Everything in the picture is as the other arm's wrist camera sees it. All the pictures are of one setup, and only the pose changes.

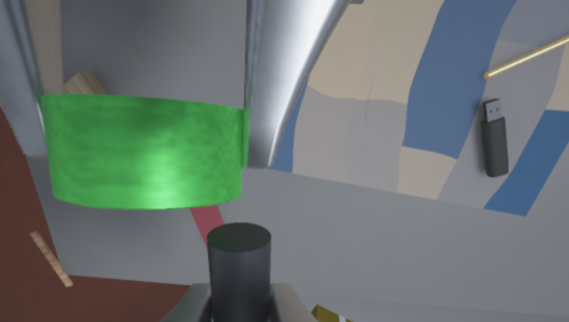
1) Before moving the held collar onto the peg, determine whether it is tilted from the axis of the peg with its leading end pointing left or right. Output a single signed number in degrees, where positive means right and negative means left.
-4.6

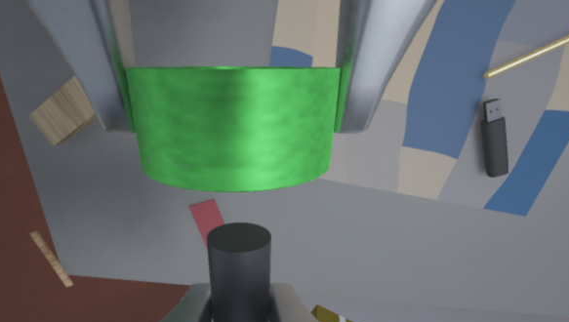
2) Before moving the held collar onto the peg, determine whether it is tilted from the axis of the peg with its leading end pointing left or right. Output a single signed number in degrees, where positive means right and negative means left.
0.0

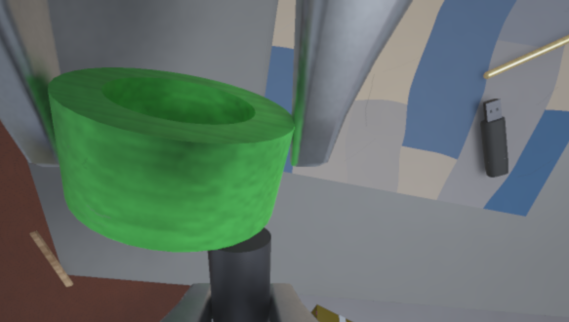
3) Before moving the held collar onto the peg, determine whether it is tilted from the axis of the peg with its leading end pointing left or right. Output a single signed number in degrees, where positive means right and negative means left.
-9.8

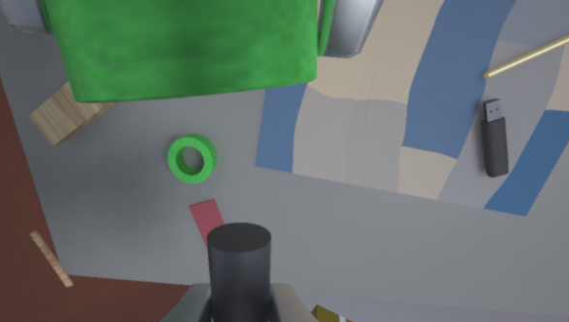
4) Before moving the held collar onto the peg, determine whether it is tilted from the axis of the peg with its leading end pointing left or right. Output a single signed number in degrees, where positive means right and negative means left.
+4.4

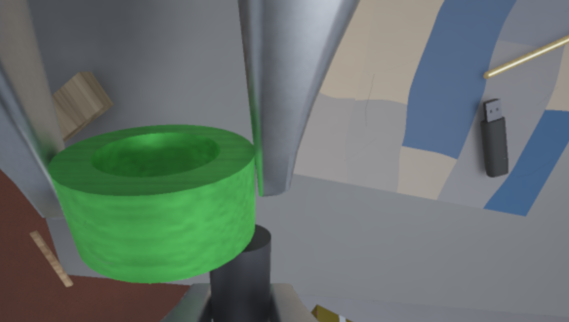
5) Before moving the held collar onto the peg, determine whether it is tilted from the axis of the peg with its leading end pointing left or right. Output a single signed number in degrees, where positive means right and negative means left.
+1.0

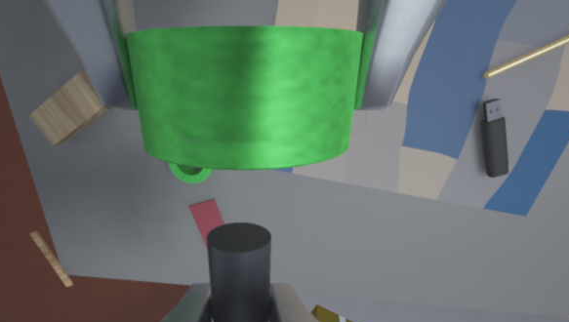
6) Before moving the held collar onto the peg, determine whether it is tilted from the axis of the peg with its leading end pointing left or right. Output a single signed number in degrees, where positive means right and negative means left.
+0.2

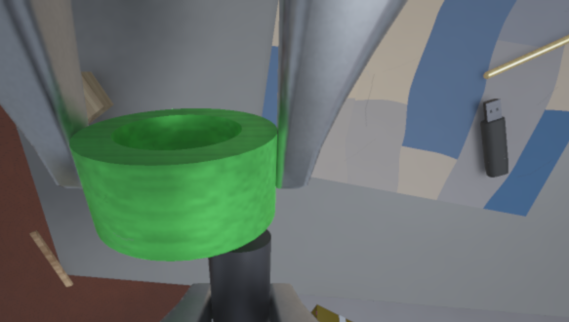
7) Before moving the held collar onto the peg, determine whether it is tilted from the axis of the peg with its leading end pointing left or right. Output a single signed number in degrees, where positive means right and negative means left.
+1.1

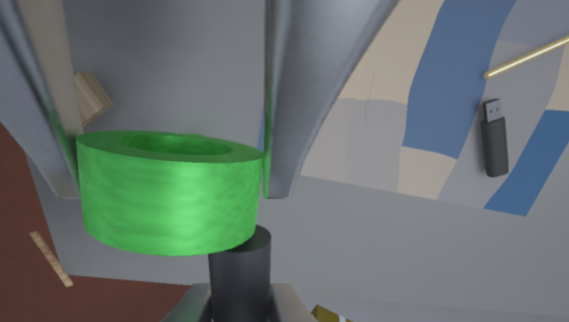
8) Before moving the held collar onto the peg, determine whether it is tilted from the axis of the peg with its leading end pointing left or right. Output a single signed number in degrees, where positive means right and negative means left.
-7.5
